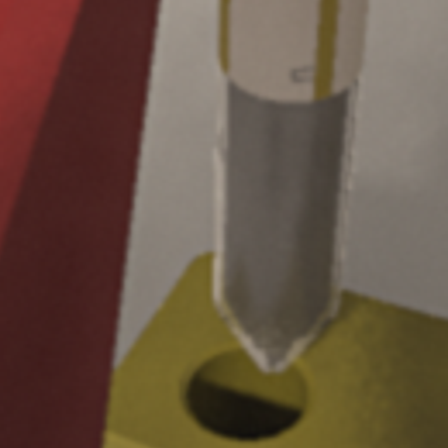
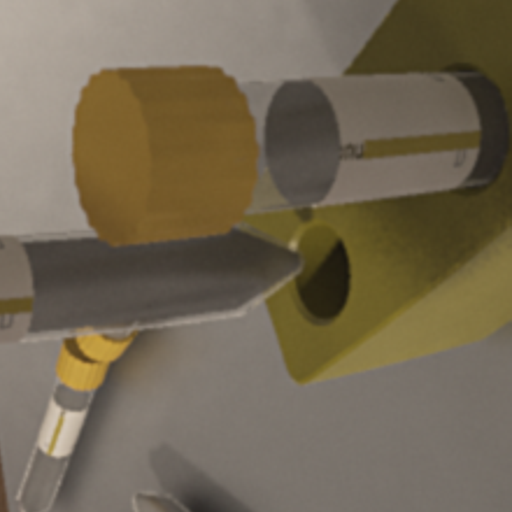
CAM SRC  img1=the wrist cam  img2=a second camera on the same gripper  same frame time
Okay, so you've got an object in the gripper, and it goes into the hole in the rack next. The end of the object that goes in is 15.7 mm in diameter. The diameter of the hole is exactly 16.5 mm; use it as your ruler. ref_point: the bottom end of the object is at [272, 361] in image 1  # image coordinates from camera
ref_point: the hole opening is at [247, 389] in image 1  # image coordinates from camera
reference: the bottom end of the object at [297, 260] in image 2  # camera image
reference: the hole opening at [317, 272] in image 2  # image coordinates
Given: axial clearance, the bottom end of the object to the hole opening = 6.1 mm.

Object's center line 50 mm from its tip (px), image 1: [288, 84]
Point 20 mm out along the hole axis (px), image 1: [245, 296]
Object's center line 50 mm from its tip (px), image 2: [38, 286]
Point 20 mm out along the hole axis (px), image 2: [227, 286]
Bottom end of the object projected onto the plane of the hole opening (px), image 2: [323, 256]
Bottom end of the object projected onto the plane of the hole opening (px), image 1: [272, 388]
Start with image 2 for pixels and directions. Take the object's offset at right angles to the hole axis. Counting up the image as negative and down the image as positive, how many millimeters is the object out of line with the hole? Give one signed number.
-3 mm
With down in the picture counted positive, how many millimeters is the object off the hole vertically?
-3 mm
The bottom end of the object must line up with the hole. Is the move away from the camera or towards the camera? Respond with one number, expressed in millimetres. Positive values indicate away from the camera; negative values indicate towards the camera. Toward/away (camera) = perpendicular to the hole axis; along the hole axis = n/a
+2
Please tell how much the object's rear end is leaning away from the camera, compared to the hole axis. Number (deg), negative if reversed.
-1
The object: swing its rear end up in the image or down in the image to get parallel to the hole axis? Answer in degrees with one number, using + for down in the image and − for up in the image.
+1
